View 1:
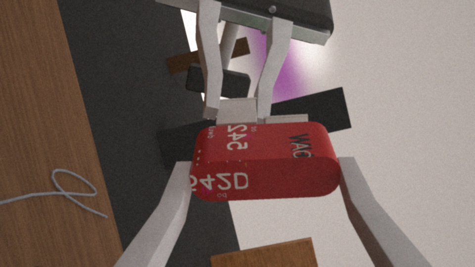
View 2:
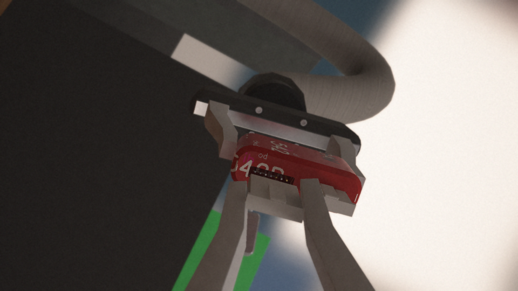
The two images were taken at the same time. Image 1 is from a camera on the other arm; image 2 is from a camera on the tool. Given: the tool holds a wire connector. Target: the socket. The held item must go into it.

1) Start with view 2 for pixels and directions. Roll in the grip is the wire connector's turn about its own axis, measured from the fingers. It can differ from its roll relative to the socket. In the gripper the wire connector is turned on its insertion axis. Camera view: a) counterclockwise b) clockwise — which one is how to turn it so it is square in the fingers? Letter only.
a
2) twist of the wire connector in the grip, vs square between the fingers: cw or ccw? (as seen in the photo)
cw
